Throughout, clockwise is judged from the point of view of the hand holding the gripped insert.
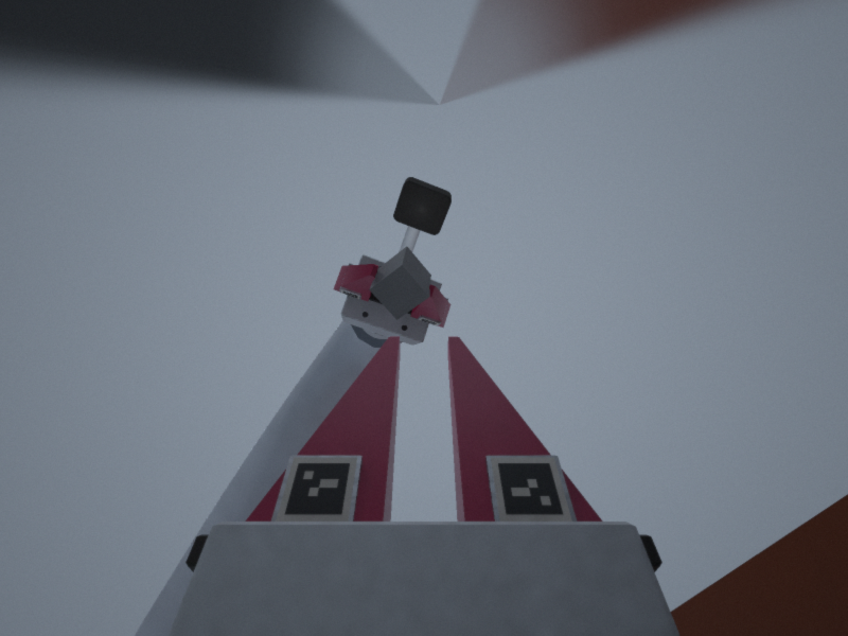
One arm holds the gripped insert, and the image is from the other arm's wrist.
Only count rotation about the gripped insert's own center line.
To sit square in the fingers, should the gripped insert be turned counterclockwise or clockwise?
Clockwise

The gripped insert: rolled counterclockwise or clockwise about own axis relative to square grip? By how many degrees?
31° counterclockwise
